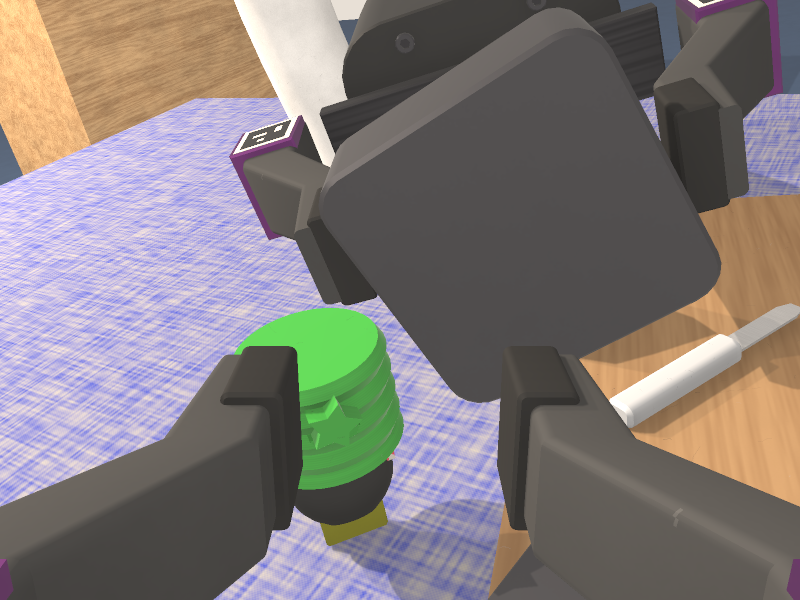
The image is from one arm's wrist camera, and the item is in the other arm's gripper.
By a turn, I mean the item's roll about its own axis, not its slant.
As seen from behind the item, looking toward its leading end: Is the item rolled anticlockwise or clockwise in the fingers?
clockwise

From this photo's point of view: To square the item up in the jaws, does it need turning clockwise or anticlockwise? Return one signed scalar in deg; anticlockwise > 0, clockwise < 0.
-16

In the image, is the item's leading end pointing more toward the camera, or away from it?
toward

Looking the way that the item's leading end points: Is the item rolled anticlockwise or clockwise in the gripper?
clockwise

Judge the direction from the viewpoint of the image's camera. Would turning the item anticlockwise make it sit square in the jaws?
no
